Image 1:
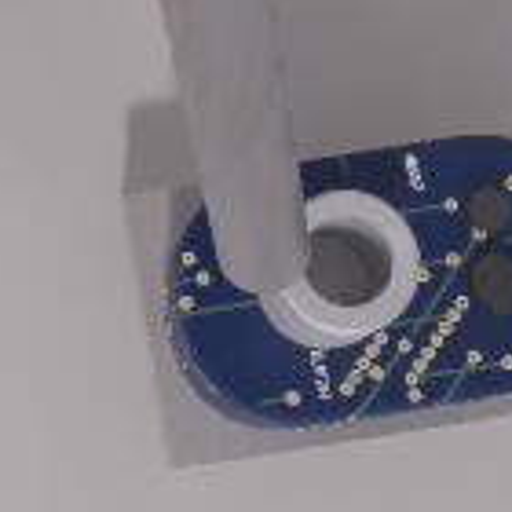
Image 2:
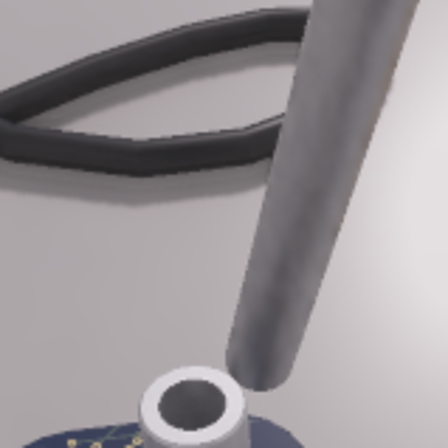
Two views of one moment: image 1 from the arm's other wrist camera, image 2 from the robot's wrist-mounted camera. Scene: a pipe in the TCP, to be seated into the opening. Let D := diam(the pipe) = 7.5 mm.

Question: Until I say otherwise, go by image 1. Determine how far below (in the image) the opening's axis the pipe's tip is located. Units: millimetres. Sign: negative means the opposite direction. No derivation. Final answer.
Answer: 0
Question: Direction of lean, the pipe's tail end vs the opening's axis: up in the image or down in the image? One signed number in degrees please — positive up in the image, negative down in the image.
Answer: 19
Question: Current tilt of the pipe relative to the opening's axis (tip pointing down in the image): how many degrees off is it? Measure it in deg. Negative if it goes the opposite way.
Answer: 19
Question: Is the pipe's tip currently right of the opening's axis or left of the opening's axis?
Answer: left
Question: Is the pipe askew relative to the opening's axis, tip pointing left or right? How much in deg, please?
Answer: right, 10°
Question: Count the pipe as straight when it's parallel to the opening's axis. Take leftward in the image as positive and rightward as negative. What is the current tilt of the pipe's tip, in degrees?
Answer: -10°
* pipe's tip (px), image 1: [264, 251]
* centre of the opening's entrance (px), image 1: [347, 261]
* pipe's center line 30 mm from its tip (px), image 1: [228, 60]
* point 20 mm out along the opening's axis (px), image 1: [386, 230]
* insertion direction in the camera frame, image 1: [0.04, 0.25, 0.97]
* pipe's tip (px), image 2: [259, 359]
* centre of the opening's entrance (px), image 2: [192, 404]
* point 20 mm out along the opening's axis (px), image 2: [178, 275]
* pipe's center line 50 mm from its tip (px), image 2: [330, 120]
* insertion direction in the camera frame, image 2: [0.03, 0.75, 0.66]
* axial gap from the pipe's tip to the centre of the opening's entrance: 7 mm
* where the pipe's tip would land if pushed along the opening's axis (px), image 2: [262, 403]
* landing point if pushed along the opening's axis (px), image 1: [254, 262]
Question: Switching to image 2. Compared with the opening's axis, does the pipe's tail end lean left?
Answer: no
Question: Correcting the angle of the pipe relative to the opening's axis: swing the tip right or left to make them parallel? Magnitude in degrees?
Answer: right, 7°
